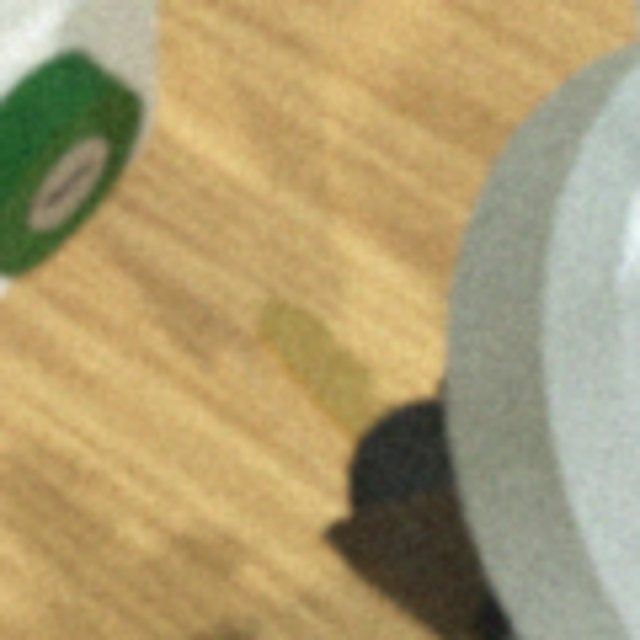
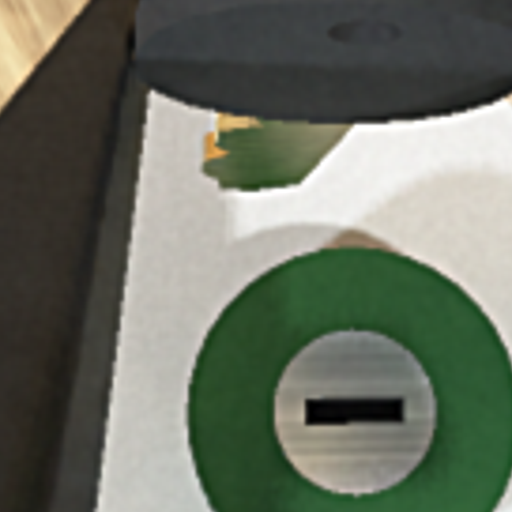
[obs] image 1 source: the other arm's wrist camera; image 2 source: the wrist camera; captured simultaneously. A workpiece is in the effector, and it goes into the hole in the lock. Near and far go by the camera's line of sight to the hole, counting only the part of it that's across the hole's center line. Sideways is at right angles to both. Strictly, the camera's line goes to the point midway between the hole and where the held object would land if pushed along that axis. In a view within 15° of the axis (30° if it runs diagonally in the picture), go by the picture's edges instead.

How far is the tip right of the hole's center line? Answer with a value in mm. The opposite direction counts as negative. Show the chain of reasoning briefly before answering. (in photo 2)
Tip at [237, 178], hole at [355, 410]
Gap along the axis ≈ 25.8 mm
Pushed straight in, it lands at [239, 255]
Its miss has a component of 117.2 px left
Scale that way ≈ 10.99 px/mm
Offset = 117.2 / 10.99 = 10.7 mm
Answer: -10.7

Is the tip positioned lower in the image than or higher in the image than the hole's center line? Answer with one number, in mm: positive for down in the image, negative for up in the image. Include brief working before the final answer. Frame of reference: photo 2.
Tip at [237, 178], hole at [355, 410]
Gap along the axis ≈ 25.8 mm
Pushed straight in, it lands at [239, 255]
Its miss has a component of 154.0 px up in the image
Scale that way ≈ 10.96 px/mm
Offset = 154.0 / 10.96 = 14.1 mm
Answer: -14.1

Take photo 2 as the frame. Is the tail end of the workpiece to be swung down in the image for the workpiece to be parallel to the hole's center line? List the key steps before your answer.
Tip at [237, 178]
30 mm back along its center line: [323, 63]
If it were straight, that would be at [234, 37]
The difference has a component of 22.0 px down in the image
At about 15.95 px/mm, that's 22.0 / 15.95 = 1.4 mm
Its tail end leans asin(1.4 / 30) = 3° that way, so its tip points up in the image
Answer: no

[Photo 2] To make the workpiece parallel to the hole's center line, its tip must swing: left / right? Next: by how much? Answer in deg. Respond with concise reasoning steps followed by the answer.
Tip at [237, 178]
30 mm back along its center line: [323, 63]
If it were straight, that would be at [234, 37]
The difference has a component of 89.0 px right
At about 17.06 px/mm, that's 89.0 / 17.06 = 5.2 mm
Its tail end leans asin(5.2 / 30) = 10° that way, so its tip points left
Answer: right, 10 degrees
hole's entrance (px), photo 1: [68, 184]
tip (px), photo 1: [266, 301]
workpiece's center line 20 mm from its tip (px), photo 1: [367, 410]
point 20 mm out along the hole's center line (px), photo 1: [183, 276]
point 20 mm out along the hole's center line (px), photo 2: [372, 375]
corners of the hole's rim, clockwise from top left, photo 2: [304, 398], [404, 396], [405, 423], [305, 425]
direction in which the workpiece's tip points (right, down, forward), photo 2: [-0.23, 0.29, 0.93]
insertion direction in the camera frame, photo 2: [-0.05, 0.34, 0.94]
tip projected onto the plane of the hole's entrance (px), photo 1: [121, 187]

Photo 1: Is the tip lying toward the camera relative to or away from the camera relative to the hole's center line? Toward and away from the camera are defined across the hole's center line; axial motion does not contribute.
away

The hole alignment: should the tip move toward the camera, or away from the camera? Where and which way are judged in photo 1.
toward

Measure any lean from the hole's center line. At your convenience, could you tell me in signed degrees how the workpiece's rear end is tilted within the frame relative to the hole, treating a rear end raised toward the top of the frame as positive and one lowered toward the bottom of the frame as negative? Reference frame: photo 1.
-8°

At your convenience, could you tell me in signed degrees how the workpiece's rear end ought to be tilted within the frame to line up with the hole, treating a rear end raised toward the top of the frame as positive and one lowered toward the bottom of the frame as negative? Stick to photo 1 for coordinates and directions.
+8°
